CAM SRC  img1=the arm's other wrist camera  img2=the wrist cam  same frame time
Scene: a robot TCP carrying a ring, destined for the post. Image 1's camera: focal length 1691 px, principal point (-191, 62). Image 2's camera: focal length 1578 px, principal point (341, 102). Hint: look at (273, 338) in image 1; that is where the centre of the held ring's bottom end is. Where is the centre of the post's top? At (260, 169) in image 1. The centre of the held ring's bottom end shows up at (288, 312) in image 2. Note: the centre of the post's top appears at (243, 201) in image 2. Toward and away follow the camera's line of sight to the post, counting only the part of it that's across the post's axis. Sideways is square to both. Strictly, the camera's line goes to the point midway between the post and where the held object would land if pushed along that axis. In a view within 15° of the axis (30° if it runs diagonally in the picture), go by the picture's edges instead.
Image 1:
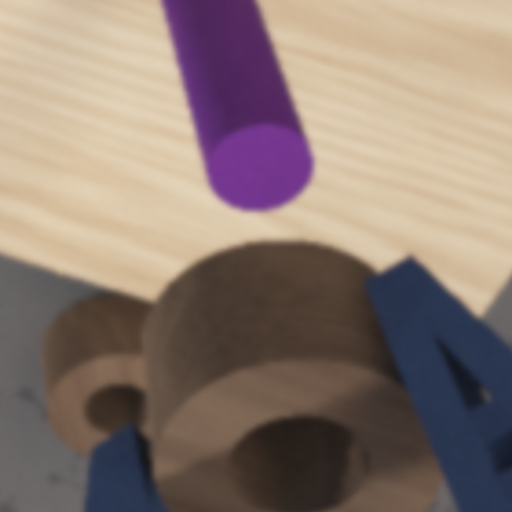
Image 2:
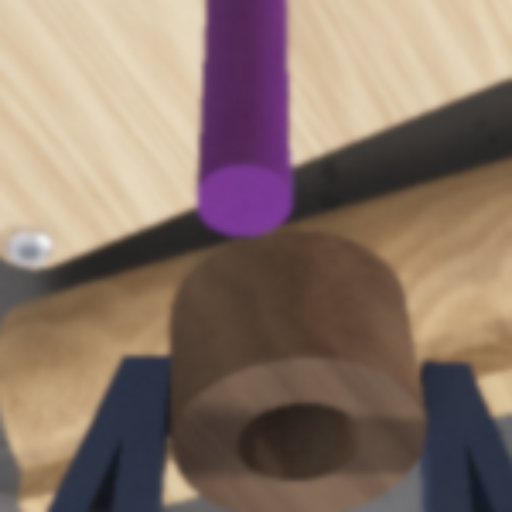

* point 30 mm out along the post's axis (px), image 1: (340, 427)
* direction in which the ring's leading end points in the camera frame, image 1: [0.11, -0.53, 0.84]
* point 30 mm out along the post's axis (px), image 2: (240, 470)
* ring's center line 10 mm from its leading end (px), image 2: (297, 410)
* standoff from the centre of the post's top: 16 mm
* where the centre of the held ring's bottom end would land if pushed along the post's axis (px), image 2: (286, 181)
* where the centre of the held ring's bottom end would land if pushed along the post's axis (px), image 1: (238, 211)

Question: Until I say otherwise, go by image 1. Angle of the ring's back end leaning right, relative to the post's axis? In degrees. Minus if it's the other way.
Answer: -3.2

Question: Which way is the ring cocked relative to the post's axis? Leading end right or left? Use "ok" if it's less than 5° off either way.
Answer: ok

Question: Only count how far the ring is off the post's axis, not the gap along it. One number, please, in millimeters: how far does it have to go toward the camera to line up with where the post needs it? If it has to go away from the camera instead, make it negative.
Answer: +4 mm
